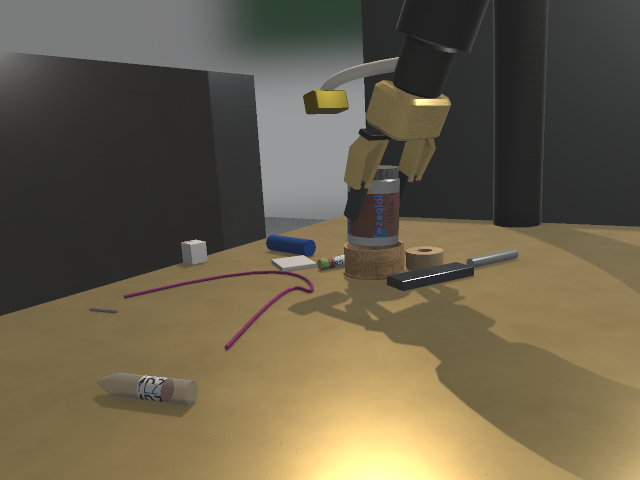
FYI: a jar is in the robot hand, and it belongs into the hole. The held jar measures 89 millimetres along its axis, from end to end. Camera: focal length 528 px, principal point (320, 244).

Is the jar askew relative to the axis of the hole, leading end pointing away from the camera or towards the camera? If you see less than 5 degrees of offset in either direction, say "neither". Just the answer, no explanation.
neither

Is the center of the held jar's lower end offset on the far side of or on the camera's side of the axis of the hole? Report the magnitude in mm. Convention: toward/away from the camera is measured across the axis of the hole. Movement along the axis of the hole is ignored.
Can't tell exactly from this view: probably between 4.0 mm to the camera's side and 21.0 mm to the far side. I'd look again from closer, or from another side.

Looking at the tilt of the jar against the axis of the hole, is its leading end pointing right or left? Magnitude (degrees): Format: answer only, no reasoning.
Left, 3 degrees

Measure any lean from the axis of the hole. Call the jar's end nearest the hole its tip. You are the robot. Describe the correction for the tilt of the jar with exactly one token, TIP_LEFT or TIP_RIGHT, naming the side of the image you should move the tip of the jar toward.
TIP_RIGHT

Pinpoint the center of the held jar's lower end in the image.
(372, 242)

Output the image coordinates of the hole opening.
(373, 244)

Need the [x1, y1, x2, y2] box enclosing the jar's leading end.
[349, 237, 396, 247]

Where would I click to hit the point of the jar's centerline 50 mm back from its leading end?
(373, 200)

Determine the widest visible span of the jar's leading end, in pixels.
48 px

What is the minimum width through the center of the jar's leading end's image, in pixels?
10 px

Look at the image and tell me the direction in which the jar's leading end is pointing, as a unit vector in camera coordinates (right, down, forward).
[0.01, 0.97, 0.22]

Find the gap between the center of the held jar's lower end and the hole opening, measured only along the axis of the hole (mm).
2.6 mm

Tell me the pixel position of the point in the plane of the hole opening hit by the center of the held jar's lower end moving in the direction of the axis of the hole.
(372, 244)
